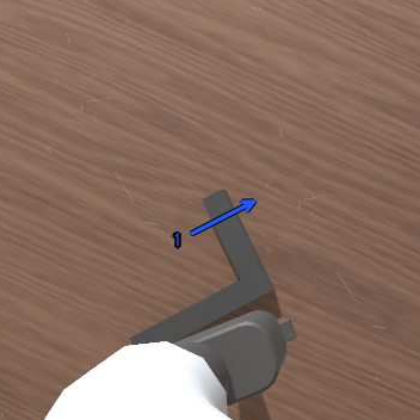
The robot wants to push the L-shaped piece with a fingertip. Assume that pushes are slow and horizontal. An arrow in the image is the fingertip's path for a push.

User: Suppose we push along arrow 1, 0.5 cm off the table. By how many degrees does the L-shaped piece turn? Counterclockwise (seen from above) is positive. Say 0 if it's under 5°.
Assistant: -28
